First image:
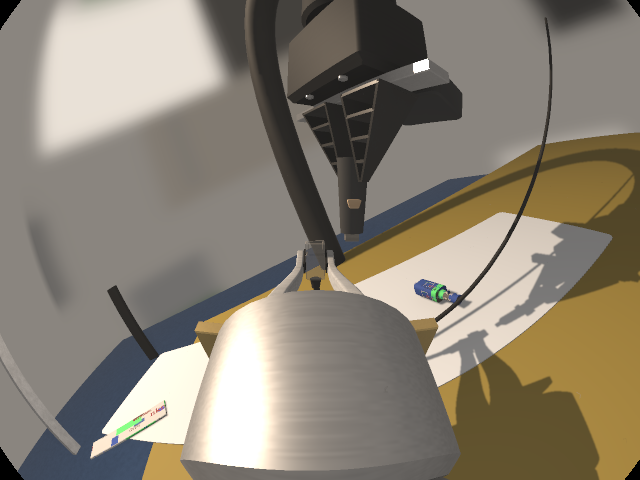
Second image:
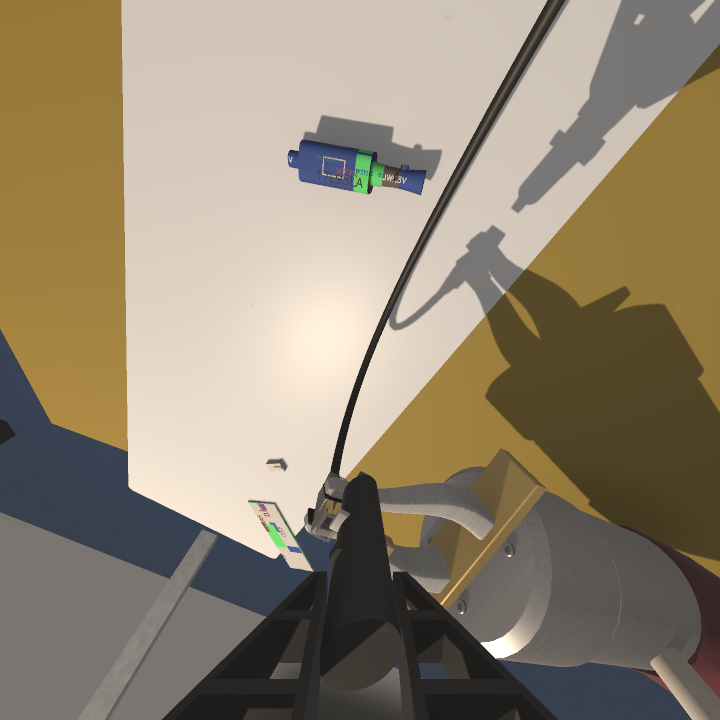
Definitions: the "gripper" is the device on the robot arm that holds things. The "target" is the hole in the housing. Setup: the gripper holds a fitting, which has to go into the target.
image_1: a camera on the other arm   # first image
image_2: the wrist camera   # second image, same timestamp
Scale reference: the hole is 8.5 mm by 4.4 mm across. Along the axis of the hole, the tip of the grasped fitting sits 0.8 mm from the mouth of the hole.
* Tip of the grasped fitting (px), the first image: x=351, y=240
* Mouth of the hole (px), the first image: x=315, y=242
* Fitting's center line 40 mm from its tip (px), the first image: x=352, y=173
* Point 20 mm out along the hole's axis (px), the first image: x=314, y=209
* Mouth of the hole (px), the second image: x=326, y=527
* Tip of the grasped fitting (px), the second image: x=359, y=482
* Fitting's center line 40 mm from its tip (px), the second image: x=359, y=604
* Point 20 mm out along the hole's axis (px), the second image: x=319, y=581
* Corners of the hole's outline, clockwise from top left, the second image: x=327, y=516, x=338, y=521, x=326, y=539, x=315, y=533
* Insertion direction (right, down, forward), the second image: [0.00, -0.24, 0.97]
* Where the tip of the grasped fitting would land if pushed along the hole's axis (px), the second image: x=359, y=480
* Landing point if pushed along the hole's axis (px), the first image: x=351, y=242

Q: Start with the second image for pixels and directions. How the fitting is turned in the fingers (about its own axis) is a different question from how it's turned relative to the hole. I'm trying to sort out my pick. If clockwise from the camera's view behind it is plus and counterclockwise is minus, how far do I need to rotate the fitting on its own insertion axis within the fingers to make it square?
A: -30°

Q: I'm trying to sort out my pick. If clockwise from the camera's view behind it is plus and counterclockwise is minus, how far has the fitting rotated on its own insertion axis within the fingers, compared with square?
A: 30°

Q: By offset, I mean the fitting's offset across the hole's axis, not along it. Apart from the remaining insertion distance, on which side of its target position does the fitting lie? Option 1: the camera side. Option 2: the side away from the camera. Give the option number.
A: 1

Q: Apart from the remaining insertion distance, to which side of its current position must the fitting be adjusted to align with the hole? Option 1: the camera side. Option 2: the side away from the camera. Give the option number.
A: 2

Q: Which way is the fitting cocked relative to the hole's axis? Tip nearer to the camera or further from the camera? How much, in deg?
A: 0°

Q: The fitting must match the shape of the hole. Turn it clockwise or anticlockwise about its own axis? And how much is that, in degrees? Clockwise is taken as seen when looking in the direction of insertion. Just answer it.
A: Anticlockwise, 1°

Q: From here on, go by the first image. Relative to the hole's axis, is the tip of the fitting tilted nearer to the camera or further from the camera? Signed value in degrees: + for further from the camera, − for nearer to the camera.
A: 0
